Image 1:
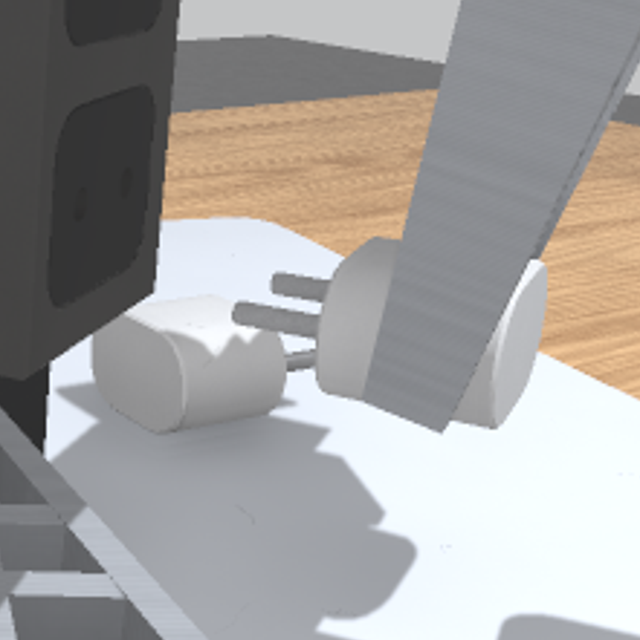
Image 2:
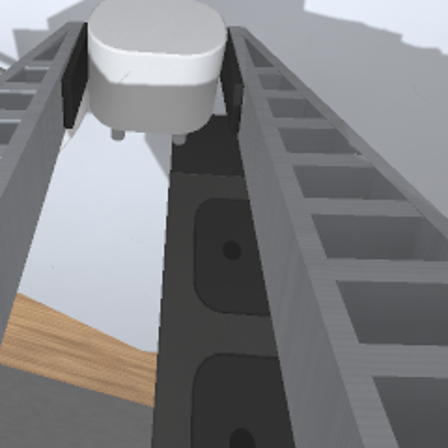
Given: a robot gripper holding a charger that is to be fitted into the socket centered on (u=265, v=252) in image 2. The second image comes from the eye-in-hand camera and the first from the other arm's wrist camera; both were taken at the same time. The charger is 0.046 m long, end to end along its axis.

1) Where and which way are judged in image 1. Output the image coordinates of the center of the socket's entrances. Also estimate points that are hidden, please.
(104, 193)
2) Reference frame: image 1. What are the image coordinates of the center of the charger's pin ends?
(255, 296)
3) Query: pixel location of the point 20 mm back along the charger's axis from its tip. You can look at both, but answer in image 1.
(364, 316)
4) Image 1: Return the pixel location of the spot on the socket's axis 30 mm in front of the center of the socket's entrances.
(285, 220)
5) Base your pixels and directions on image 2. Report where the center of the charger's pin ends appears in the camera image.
(148, 138)
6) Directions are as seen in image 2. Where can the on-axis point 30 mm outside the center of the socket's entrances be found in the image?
(281, 188)
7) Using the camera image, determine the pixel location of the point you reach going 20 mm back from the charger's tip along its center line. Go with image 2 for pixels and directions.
(152, 93)
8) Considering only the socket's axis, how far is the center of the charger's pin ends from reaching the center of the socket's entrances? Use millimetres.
17 mm
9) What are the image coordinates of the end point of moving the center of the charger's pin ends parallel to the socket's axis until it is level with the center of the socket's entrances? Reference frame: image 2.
(148, 171)
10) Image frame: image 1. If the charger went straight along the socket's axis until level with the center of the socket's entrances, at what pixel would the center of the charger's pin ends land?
(169, 281)
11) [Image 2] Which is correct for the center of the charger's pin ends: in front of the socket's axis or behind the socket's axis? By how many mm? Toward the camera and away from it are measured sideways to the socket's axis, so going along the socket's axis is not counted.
21 mm behind
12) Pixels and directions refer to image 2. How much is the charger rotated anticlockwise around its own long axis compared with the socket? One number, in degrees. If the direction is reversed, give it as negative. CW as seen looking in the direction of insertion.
3
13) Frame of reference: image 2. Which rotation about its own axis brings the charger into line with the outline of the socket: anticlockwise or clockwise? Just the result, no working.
Clockwise
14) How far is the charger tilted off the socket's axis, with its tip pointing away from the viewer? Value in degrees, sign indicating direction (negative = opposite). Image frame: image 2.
1
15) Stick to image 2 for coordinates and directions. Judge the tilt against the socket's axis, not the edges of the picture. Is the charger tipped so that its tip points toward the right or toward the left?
Its tip points toward the left.
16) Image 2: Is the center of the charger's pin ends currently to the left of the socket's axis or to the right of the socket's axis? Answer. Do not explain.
Left
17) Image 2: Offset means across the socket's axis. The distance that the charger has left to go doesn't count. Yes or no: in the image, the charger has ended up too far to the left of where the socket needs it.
Yes
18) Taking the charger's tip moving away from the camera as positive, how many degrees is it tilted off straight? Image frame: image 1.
4°
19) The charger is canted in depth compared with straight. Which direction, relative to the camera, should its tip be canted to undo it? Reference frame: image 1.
Toward the camera
